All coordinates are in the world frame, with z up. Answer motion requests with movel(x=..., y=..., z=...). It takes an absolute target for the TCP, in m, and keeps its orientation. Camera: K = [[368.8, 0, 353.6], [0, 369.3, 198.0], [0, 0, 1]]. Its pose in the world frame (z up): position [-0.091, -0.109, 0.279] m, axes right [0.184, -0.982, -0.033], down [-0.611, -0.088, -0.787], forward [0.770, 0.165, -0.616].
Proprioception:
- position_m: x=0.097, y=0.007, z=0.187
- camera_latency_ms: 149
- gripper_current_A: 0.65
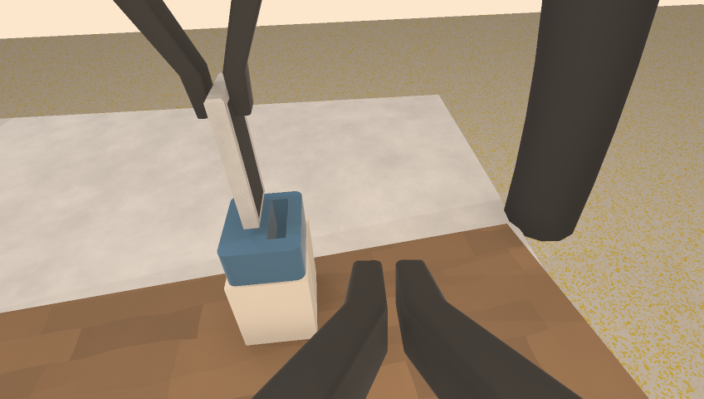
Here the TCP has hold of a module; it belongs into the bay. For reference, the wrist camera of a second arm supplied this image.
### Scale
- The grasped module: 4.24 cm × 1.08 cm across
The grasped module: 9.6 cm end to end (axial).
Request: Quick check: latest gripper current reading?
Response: 0.65 A
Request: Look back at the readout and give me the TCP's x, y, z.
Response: x=0.097, y=0.007, z=0.187
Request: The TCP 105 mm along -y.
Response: movel(x=0.097, y=-0.098, z=0.187)
